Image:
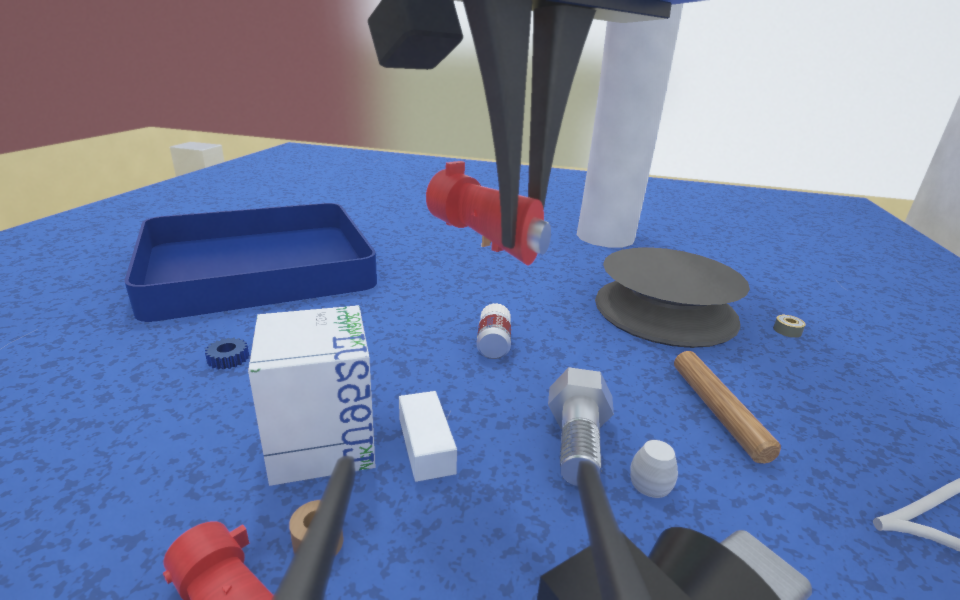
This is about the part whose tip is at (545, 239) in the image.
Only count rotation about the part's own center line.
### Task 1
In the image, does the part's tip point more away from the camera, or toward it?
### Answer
toward
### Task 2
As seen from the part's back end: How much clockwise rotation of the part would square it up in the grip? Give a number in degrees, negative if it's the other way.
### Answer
-2
